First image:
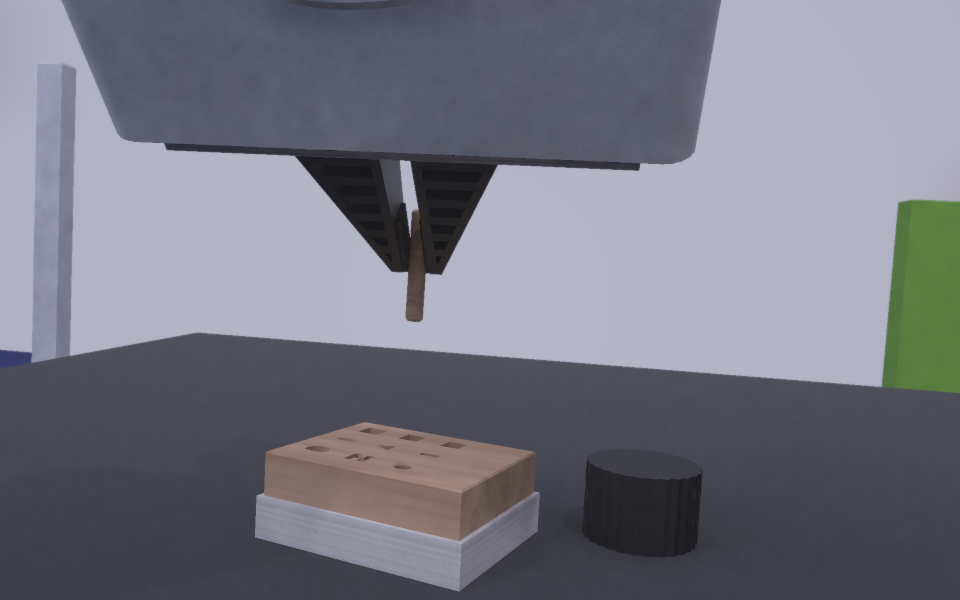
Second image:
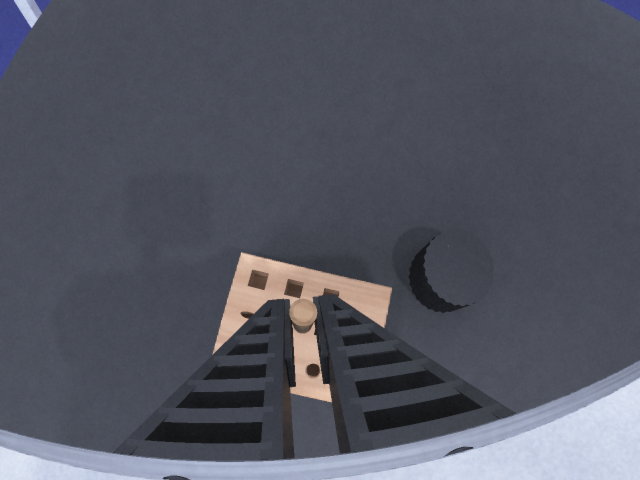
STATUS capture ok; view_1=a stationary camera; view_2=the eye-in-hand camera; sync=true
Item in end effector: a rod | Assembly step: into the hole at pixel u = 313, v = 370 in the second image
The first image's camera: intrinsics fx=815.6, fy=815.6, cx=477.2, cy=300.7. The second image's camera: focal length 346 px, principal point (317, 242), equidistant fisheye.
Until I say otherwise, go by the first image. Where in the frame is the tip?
(413, 321)
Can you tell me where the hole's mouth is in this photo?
(403, 466)
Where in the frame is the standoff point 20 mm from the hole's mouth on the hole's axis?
(406, 403)
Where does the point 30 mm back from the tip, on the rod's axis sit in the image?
(419, 230)
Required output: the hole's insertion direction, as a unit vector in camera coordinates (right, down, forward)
[-0.06, 1.00, 0.07]
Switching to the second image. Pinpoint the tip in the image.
(302, 324)
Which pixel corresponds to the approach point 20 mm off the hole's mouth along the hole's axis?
(314, 373)
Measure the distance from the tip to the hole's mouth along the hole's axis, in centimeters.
4.4 cm
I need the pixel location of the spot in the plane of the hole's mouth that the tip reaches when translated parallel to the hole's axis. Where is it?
(303, 332)
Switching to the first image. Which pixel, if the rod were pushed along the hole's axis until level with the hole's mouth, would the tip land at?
(407, 452)
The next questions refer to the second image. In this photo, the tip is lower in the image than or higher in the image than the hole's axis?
higher
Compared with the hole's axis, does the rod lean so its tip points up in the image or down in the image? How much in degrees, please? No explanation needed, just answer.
up, 1°
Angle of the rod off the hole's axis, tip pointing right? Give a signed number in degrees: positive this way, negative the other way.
-1
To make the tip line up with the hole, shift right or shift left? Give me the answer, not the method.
right
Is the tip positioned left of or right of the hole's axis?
left
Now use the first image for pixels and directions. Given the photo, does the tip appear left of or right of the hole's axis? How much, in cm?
right, 0.1 cm
